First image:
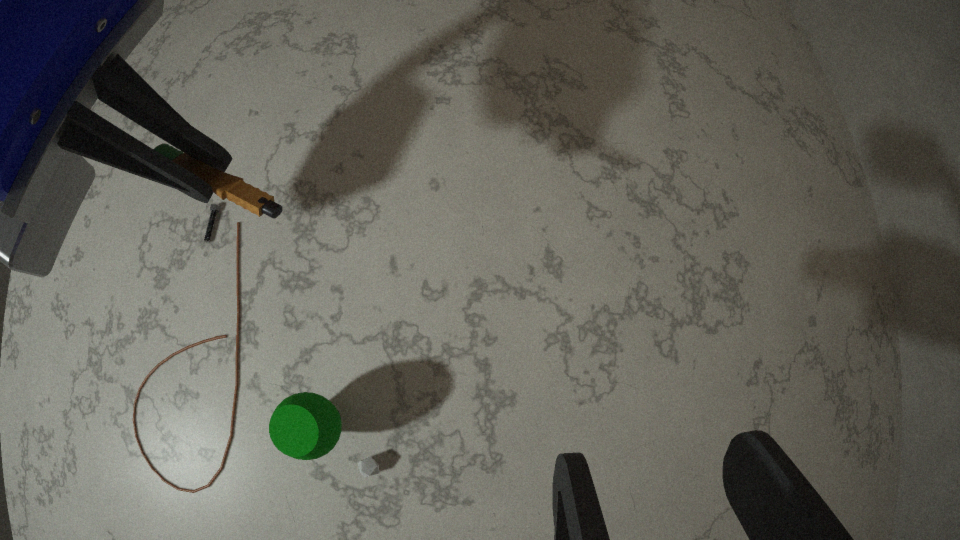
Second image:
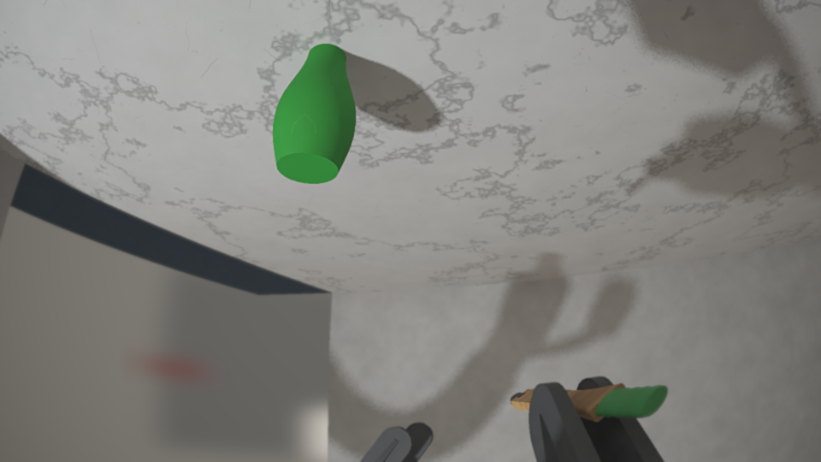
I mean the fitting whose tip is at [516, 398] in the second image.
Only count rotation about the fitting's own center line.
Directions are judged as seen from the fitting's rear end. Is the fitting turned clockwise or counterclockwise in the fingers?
counterclockwise
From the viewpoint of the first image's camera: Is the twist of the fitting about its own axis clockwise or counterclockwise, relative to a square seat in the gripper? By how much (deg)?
29.5 degrees clockwise
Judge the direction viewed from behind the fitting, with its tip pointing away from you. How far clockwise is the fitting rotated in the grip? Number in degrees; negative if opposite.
-29.5
